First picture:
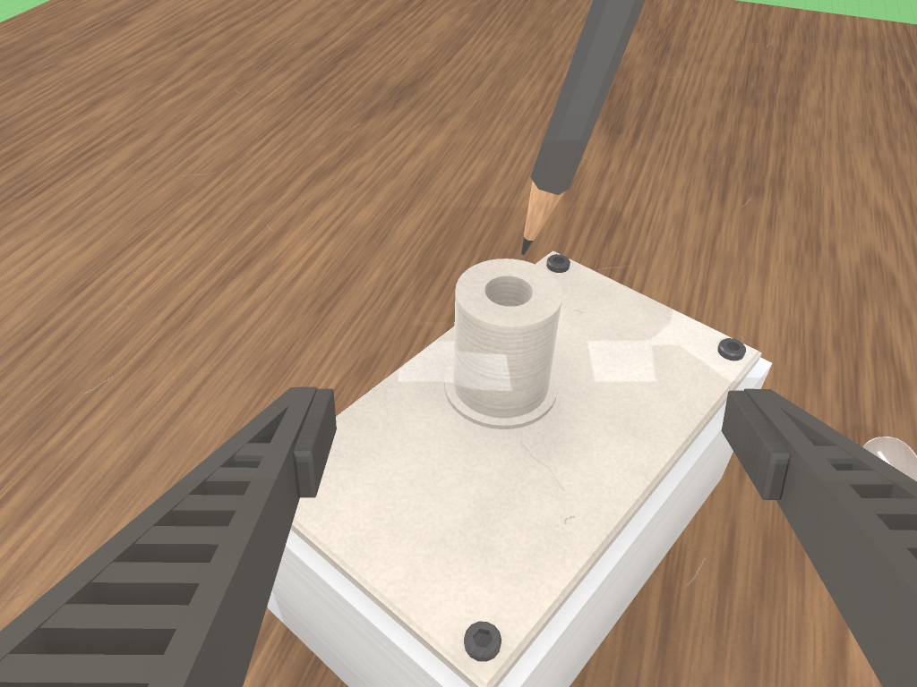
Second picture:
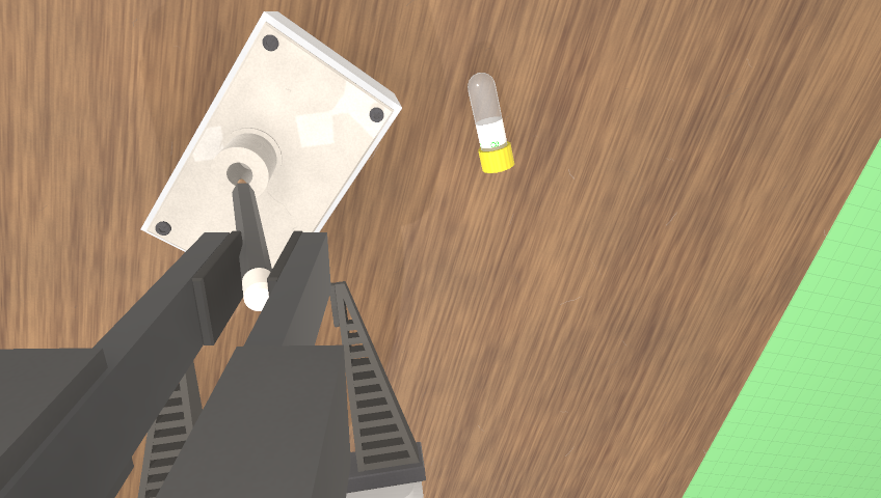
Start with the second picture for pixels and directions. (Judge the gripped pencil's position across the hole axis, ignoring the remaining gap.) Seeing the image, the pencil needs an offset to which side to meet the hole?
The left

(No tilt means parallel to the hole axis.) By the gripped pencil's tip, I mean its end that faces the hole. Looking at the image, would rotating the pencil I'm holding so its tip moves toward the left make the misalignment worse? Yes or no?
Yes

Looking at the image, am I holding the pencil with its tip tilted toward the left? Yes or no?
Yes

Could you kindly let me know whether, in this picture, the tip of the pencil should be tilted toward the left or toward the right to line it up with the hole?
The tip should be tilted toward the right.

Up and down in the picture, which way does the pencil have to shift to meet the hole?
Down

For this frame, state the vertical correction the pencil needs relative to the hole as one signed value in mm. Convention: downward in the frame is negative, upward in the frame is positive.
-0.7 mm
